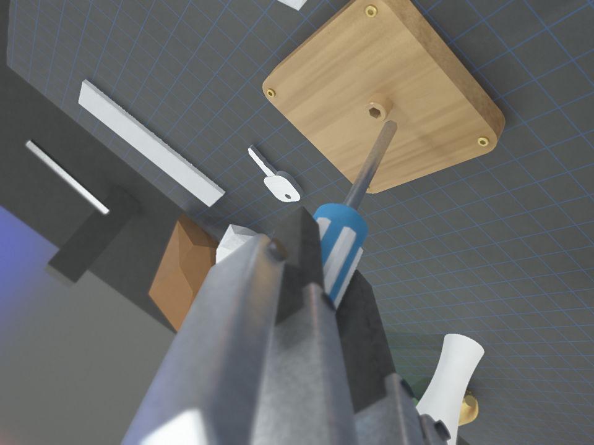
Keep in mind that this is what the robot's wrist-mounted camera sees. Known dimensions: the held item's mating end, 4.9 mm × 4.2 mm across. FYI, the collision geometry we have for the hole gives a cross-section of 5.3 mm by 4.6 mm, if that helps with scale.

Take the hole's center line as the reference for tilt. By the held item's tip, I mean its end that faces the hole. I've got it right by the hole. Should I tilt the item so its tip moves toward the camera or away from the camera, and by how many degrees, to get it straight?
Tip toward the camera, 7°
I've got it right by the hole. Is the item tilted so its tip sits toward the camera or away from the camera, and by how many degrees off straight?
Tip away from the camera, 7°
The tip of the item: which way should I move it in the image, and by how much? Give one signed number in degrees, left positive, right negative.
-2°
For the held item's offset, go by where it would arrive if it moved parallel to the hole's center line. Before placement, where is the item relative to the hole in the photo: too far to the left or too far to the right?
It's too far to the right.
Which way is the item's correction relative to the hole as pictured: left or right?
Left
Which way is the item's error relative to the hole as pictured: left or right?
Right
